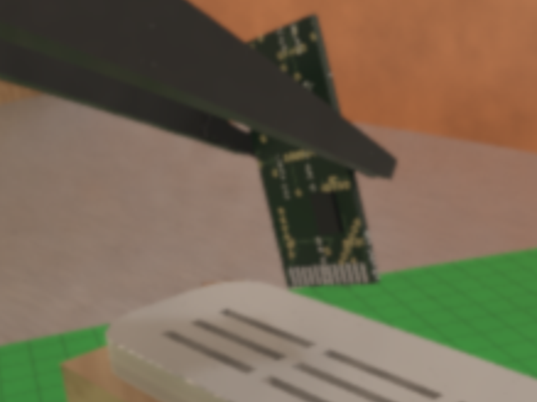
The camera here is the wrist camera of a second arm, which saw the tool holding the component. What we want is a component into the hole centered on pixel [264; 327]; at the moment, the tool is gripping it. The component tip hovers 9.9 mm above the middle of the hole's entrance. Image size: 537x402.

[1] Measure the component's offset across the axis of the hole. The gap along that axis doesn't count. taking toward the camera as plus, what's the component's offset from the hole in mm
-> +5 mm
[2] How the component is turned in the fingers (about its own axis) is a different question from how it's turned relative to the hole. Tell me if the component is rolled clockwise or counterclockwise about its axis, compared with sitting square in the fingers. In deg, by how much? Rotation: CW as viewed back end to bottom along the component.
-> 8 deg clockwise
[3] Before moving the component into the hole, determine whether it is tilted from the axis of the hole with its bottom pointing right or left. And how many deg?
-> 10 deg right
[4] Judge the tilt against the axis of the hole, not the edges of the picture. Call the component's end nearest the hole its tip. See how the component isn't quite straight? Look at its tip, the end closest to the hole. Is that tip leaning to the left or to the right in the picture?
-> Right
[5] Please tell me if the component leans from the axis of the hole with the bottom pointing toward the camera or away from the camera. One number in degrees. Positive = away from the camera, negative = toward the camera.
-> -13
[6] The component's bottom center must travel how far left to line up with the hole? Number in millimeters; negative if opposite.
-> +13
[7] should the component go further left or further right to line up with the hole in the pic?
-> further left
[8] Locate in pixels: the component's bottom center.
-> x=331, y=285
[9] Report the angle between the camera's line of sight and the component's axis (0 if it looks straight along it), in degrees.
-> 82
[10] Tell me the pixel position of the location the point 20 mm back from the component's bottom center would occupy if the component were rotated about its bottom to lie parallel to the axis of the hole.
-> x=325, y=182
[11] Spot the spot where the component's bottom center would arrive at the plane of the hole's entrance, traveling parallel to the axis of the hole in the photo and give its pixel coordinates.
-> x=333, y=333
